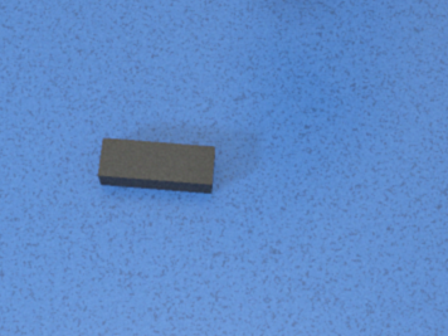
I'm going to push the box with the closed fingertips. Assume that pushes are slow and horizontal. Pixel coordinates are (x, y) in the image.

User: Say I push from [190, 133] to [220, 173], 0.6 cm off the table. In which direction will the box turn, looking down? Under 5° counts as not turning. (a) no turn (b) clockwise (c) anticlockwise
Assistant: b
